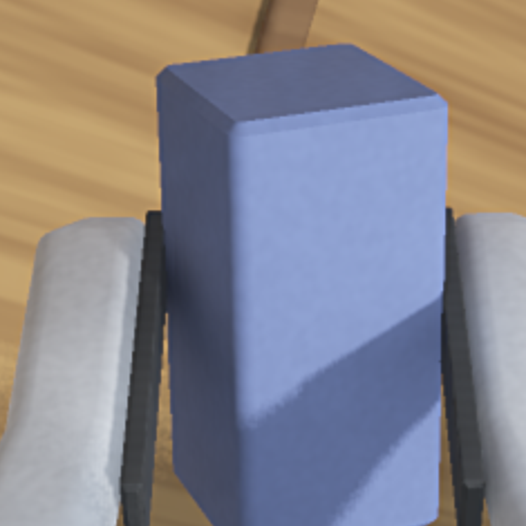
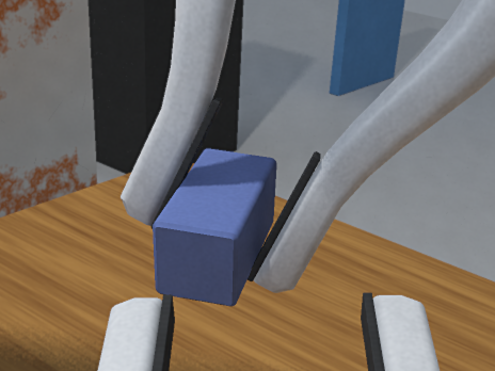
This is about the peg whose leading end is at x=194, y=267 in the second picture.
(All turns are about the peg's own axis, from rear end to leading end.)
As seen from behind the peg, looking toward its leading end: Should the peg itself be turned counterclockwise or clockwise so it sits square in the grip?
Counterclockwise

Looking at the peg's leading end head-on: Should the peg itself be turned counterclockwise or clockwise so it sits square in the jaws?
Clockwise

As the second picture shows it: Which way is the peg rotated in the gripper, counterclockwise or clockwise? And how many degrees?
23° counterclockwise
